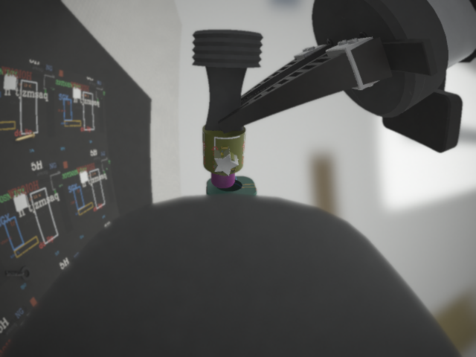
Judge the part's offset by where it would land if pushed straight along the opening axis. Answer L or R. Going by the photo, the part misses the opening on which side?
L

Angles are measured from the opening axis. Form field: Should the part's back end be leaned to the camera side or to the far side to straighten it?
The back end should be leaned 8° to the far side.
